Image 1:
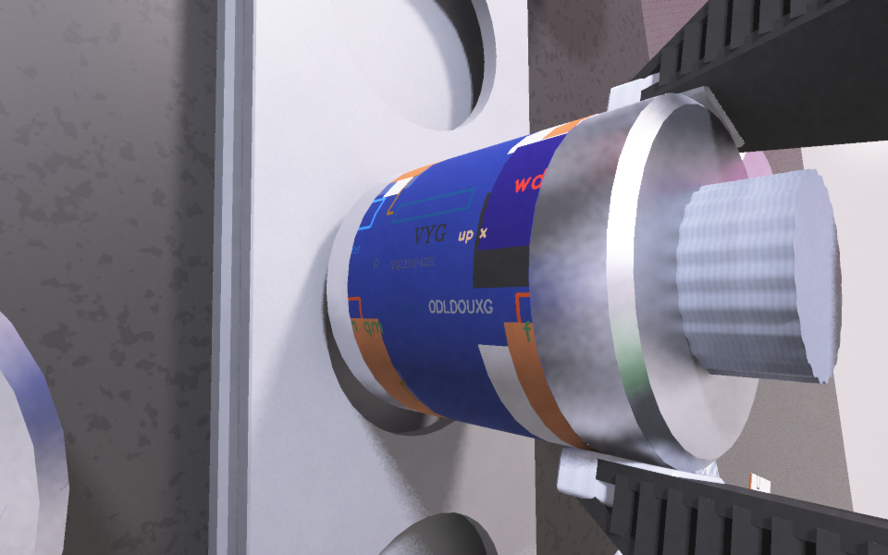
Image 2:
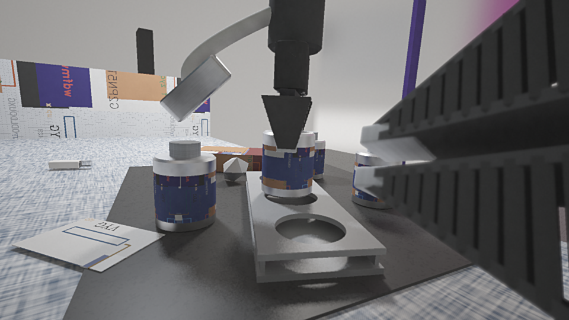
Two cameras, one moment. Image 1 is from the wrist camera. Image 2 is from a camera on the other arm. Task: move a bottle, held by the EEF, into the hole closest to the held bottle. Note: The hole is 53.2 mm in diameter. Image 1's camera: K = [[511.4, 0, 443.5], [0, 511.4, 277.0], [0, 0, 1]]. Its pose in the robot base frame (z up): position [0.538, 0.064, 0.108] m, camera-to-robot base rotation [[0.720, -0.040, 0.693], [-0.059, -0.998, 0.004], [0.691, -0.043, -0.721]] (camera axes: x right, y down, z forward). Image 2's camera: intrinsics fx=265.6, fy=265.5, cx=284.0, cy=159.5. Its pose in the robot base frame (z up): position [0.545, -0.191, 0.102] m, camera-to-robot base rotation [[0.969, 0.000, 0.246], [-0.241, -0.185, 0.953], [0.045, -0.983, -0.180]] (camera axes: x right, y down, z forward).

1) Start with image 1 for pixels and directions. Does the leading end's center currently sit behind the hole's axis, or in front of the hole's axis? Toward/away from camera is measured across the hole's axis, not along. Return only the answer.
in front

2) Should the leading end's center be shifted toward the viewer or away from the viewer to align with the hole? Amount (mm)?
away, 4 mm

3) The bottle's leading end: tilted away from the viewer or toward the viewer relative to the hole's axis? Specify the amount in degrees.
0°

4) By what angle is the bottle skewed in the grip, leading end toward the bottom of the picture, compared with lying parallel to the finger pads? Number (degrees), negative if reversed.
0

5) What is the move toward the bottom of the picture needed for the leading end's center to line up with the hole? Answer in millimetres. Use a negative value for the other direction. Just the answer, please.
6
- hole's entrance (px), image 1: (426, 318)
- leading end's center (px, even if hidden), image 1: (423, 290)
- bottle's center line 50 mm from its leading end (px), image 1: (639, 282)
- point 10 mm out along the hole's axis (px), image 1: (456, 319)
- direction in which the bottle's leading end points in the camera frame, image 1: [-0.69, 0.04, 0.72]
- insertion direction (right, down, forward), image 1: [-0.69, 0.04, 0.72]
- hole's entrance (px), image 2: (291, 196)
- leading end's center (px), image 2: (286, 190)
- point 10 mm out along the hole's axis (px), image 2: (291, 186)
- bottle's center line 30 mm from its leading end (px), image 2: (287, 162)
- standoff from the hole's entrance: 4 mm
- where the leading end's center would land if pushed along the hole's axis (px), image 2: (286, 194)
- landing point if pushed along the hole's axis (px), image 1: (413, 290)
